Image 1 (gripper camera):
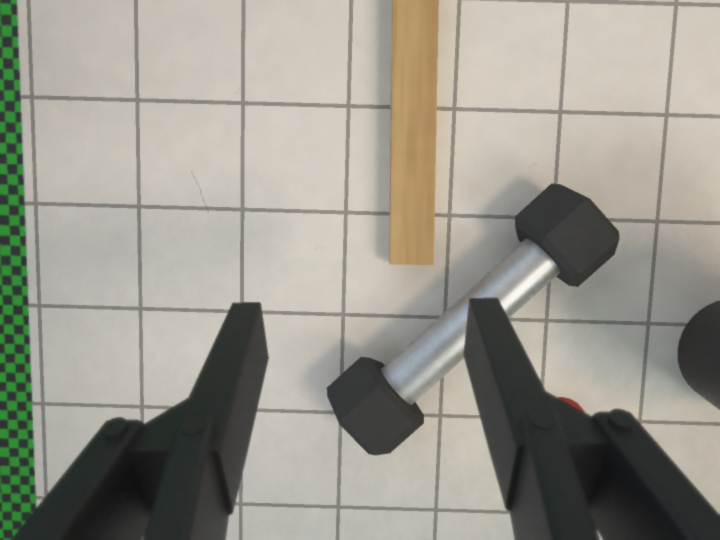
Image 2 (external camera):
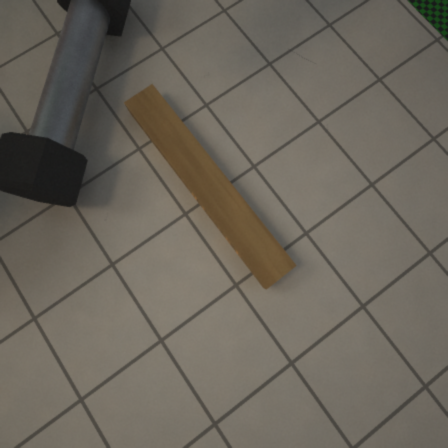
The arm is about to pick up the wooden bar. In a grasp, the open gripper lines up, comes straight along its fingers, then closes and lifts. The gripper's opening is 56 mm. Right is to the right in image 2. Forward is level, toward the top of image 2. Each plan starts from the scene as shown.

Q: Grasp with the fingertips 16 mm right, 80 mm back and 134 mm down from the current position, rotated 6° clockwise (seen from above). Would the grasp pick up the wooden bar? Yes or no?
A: Yes

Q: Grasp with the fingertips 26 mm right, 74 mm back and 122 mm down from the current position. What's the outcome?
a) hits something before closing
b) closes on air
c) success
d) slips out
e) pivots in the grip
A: b

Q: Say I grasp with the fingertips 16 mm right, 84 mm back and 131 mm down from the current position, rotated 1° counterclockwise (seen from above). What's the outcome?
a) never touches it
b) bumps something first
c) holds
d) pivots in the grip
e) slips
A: c

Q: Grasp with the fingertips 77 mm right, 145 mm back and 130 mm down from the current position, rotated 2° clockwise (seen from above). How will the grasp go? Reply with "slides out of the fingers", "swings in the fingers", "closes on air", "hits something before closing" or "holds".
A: holds

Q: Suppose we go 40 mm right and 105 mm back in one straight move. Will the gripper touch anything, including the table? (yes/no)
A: no

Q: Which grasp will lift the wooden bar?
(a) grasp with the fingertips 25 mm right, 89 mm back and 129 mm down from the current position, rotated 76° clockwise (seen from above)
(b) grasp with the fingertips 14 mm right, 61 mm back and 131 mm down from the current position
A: (b)

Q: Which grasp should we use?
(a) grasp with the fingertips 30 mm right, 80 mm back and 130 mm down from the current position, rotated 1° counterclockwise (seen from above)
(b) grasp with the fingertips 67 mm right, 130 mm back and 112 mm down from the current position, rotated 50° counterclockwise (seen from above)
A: (a)

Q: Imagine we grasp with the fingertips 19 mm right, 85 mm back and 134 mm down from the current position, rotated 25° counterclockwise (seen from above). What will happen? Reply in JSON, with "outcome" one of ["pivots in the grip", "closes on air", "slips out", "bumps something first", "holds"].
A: {"outcome": "bumps something first"}

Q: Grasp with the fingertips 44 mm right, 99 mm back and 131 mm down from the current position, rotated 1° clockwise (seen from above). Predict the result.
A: It's held firmly, and lifts cleanly.
